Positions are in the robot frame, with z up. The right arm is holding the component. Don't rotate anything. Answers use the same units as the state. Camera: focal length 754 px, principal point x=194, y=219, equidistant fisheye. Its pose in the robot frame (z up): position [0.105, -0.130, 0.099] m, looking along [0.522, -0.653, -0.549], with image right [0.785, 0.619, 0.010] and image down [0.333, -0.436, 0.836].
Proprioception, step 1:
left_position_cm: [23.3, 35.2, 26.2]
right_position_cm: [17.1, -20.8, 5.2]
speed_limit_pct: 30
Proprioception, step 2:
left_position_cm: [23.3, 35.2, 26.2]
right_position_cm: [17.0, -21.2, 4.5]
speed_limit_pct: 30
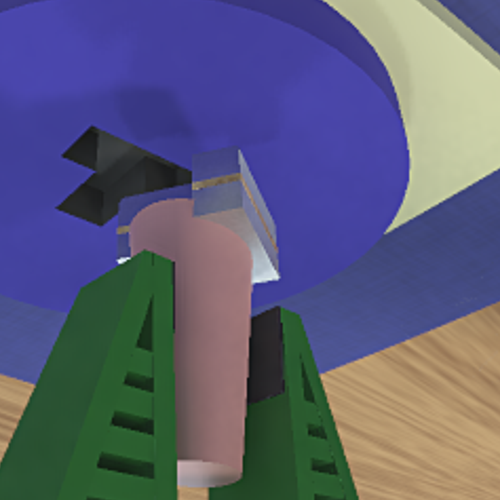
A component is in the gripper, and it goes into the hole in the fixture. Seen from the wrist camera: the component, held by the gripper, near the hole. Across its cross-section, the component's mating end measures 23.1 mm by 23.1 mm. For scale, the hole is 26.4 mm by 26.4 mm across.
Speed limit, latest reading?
30%
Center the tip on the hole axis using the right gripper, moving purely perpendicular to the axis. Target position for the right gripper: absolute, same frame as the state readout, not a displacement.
[16.6, -23.1, 4.5]
